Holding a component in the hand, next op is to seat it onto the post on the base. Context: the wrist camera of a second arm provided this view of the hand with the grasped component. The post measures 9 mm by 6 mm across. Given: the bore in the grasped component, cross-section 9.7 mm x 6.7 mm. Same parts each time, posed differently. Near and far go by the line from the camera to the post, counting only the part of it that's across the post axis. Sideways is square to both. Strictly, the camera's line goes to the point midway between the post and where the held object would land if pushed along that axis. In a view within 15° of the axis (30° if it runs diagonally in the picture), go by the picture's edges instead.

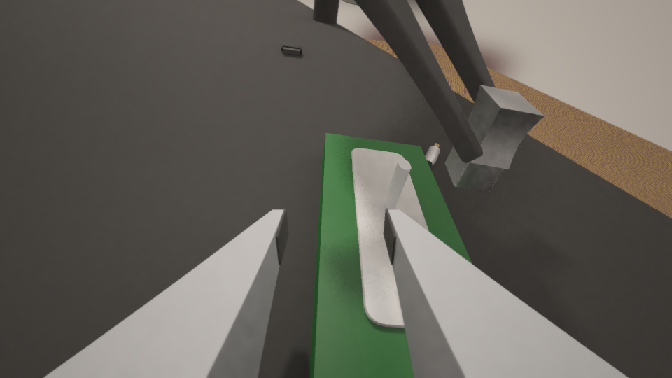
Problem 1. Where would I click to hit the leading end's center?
(465, 177)

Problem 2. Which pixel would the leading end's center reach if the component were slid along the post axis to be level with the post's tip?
(465, 177)

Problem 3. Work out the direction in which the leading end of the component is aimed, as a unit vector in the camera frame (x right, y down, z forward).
[-0.16, 0.76, 0.63]

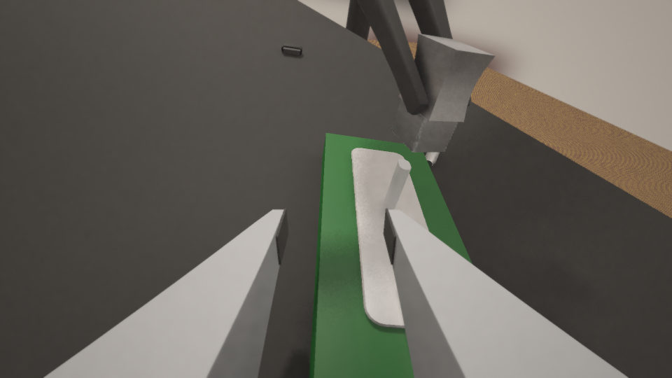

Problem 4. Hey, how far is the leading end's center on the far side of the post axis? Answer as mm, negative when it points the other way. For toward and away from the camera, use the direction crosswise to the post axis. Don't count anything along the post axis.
-3.6

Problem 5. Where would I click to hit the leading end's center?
(417, 140)

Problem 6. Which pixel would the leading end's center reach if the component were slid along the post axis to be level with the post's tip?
(406, 168)

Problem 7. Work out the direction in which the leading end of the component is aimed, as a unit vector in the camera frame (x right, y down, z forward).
[-0.18, 0.79, 0.59]

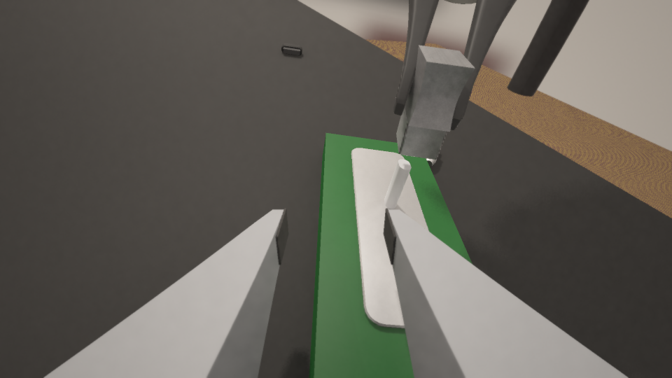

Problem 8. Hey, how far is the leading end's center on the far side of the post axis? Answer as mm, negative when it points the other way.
0.7

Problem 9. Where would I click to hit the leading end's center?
(415, 145)

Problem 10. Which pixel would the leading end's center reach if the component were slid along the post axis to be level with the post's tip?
(408, 164)

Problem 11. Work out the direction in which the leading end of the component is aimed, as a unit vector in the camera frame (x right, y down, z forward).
[-0.10, 0.77, 0.63]

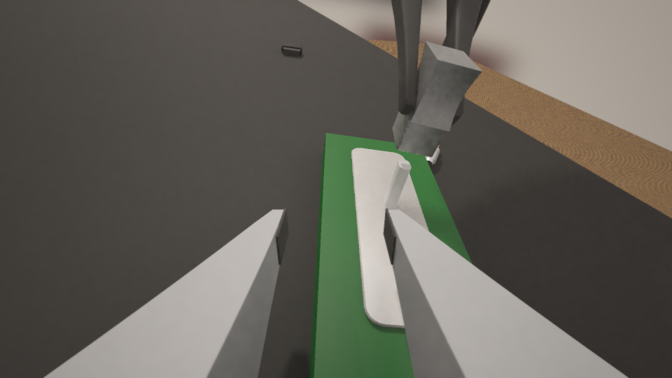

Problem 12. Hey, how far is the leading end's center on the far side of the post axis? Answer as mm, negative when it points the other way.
2.1

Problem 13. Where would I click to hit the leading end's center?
(411, 142)

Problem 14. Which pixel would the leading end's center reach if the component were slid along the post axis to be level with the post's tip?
(403, 161)

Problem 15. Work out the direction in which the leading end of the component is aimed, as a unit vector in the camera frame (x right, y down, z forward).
[-0.22, 0.73, 0.65]

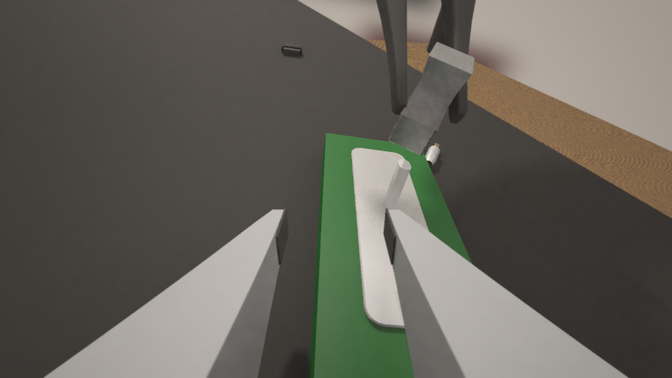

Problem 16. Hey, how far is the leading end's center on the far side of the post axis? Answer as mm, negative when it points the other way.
6.1

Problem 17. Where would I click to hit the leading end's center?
(408, 138)

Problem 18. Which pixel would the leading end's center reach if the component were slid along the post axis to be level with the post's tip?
(401, 156)

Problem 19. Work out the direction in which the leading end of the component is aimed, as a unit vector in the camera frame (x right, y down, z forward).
[-0.26, 0.68, 0.68]

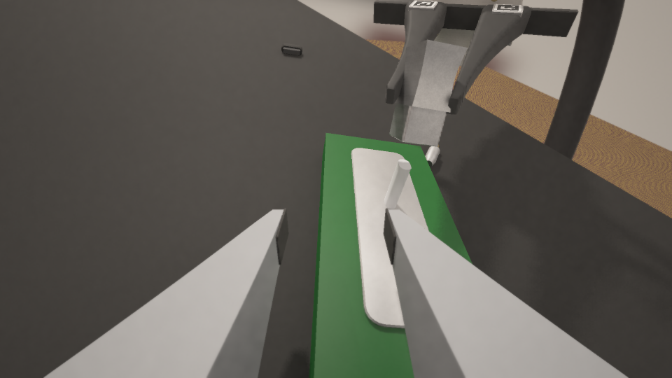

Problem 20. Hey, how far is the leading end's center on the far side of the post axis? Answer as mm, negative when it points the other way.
1.7

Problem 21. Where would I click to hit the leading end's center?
(412, 140)

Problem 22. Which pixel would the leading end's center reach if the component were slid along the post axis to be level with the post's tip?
(403, 162)

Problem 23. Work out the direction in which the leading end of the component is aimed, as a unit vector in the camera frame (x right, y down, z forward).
[-0.15, 0.93, 0.32]

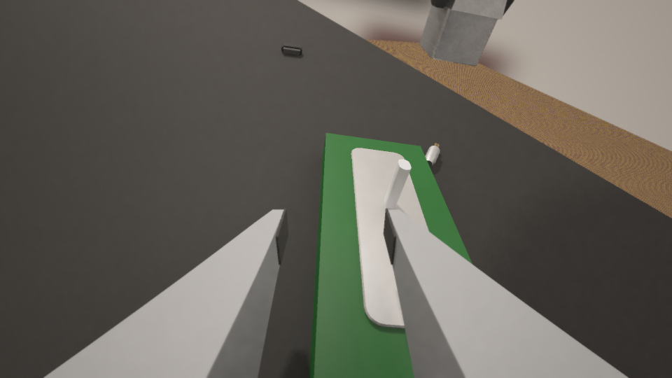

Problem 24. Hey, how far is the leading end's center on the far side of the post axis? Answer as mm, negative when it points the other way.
0.0

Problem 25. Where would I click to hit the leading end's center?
(446, 54)

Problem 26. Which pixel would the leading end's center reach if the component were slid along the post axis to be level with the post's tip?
(404, 164)

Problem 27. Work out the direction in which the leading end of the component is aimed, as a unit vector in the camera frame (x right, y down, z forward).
[-0.16, 0.76, 0.63]

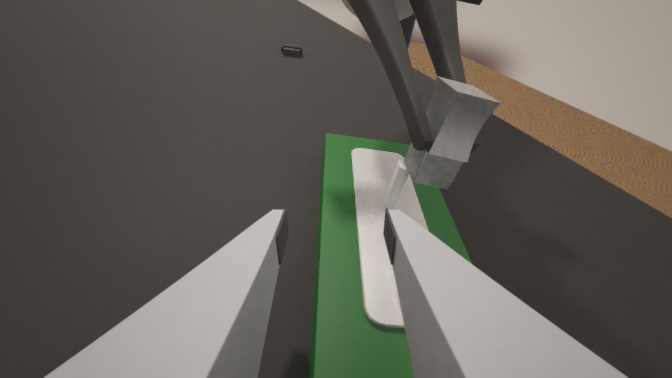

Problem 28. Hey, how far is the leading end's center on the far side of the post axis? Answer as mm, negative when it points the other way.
-6.5

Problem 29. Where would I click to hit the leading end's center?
(424, 174)

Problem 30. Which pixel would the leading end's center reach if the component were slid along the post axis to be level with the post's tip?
(422, 178)

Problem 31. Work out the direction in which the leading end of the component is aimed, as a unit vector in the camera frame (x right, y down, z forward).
[-0.24, 0.81, 0.54]
